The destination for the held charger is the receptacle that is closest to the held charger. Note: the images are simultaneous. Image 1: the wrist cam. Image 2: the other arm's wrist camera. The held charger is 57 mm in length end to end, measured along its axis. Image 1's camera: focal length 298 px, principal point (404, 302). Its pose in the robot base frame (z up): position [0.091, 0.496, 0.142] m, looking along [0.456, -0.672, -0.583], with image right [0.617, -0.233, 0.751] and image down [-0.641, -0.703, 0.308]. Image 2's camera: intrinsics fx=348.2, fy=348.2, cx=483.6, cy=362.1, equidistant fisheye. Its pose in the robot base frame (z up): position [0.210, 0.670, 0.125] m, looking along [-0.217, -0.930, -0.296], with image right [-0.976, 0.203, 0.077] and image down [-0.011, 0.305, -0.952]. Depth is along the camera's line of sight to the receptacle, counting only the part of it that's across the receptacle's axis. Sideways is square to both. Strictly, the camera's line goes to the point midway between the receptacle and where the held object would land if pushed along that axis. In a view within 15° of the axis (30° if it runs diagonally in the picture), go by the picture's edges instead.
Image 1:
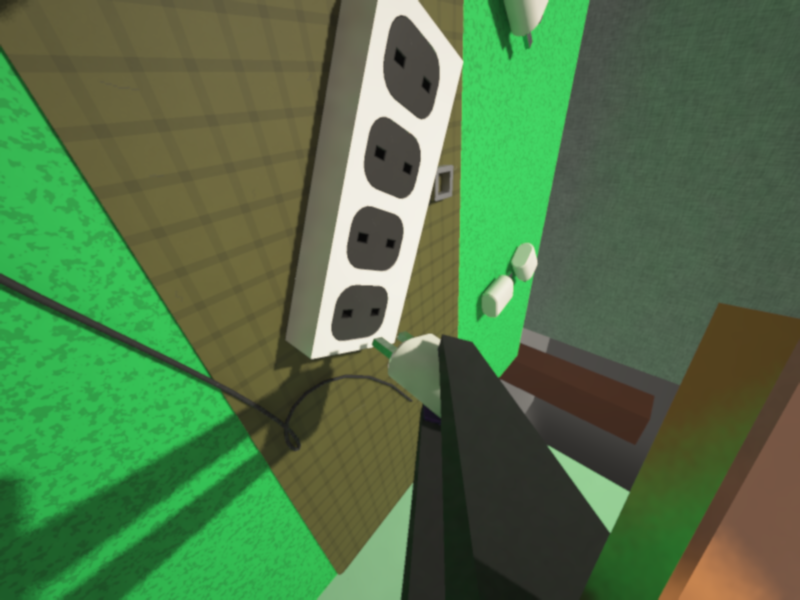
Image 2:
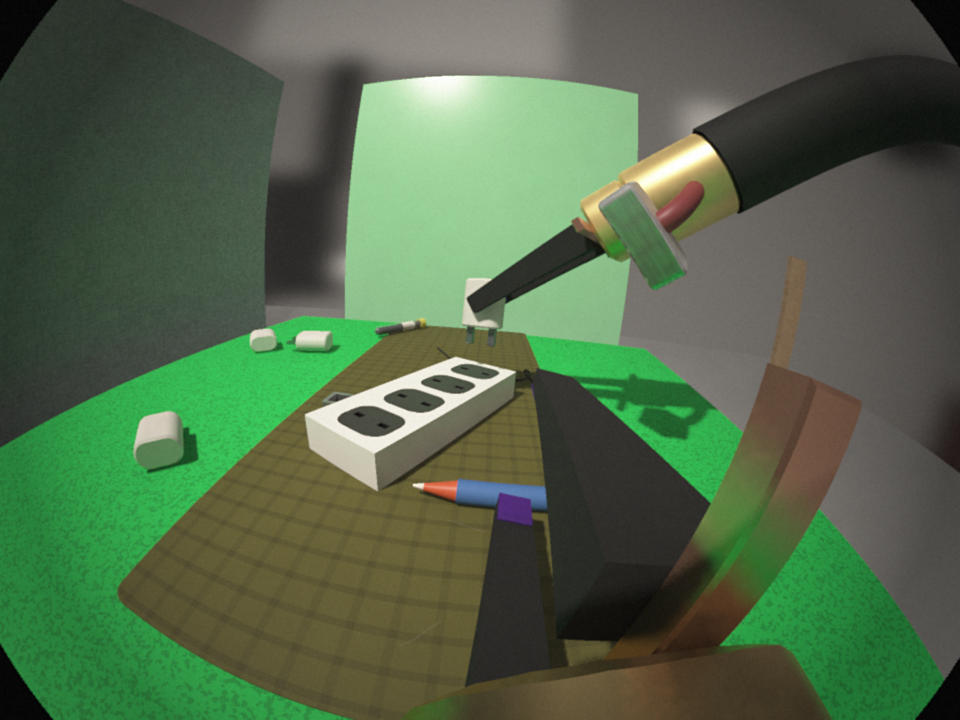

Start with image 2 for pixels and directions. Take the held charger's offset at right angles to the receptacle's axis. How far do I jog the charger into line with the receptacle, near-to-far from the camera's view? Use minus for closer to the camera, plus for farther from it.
-4.9 mm

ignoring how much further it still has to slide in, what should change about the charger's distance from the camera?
make it closer

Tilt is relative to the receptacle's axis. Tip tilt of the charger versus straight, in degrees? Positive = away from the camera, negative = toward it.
-11°

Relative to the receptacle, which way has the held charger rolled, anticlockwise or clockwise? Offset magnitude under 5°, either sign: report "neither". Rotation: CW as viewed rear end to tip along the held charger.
neither
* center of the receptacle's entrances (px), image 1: (362, 312)
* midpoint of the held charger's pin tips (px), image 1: (389, 337)
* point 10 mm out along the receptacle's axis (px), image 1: (374, 318)
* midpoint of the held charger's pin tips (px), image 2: (480, 344)
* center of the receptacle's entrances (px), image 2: (475, 371)
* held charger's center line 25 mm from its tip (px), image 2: (482, 316)
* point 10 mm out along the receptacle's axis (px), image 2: (475, 360)
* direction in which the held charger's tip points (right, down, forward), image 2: [-0.10, 0.99, 0.11]
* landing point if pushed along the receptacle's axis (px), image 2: (478, 369)
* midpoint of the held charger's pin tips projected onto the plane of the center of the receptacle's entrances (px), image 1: (360, 322)
